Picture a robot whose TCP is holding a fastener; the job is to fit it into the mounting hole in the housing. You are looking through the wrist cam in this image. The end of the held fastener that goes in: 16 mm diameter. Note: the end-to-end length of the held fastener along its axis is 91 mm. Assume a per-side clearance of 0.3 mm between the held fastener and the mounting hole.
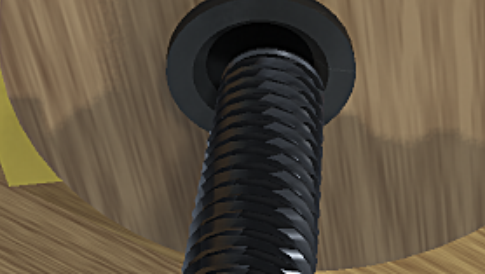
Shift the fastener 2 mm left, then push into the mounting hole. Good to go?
No. Swing the fastener's tail end 8° right, pivoting on its tip. Then make that move, and guide it straight in.
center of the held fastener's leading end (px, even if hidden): (272, 86)
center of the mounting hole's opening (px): (260, 74)
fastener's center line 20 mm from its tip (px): (259, 190)
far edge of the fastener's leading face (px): (274, 122)
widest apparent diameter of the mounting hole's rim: 109 px
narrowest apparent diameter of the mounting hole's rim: 84 px
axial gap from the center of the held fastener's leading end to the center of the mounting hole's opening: 2 mm
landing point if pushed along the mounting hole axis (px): (271, 76)
